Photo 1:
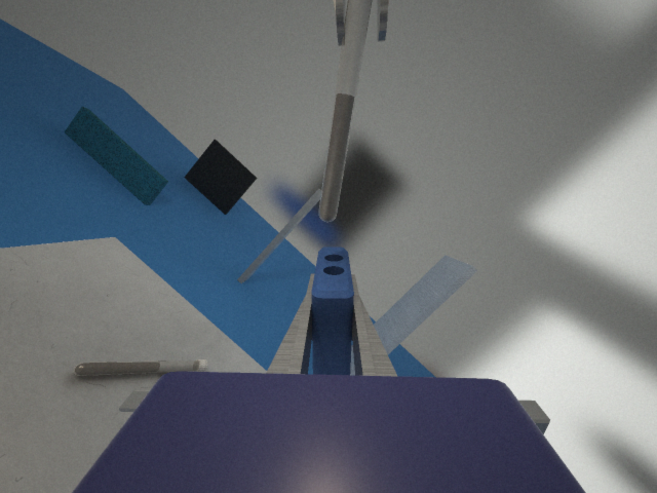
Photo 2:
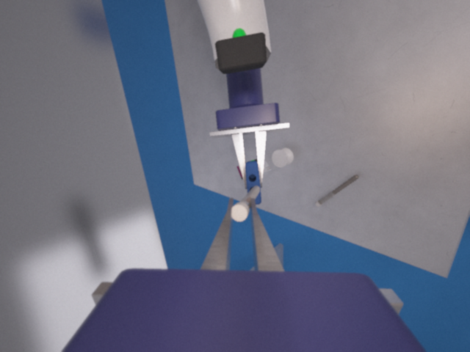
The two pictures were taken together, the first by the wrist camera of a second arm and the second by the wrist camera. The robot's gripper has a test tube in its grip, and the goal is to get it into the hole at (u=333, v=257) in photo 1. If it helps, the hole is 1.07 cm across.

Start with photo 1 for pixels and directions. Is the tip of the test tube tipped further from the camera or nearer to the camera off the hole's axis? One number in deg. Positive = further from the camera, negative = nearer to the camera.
2

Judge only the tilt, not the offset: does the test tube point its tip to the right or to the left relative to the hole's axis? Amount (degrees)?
Left, 8°

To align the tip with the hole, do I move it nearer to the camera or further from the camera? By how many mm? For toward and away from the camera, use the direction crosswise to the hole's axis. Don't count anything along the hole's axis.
Further, 6 mm

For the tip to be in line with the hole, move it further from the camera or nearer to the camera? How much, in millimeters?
Further, 6 mm

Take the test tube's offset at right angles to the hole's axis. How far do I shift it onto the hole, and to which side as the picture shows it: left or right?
4 mm to the right

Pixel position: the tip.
(326, 221)

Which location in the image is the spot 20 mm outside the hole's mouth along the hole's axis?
(334, 223)

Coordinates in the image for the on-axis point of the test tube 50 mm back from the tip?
(342, 113)

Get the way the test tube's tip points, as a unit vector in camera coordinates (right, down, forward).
[-0.15, 0.92, 0.35]

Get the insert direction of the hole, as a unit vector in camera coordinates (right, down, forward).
[-0.01, 0.94, 0.33]

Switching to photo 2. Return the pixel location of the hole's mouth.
(253, 190)

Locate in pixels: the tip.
(256, 189)

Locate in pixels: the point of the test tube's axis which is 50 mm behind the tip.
(250, 197)

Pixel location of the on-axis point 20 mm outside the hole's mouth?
(253, 193)

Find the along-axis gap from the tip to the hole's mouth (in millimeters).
22 mm

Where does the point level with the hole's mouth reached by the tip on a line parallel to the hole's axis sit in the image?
(256, 186)

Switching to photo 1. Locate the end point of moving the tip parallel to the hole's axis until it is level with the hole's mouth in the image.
(326, 261)

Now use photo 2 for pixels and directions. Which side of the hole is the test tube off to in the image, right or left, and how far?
Right, 4 mm

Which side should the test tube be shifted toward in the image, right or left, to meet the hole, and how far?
Left, 4 mm
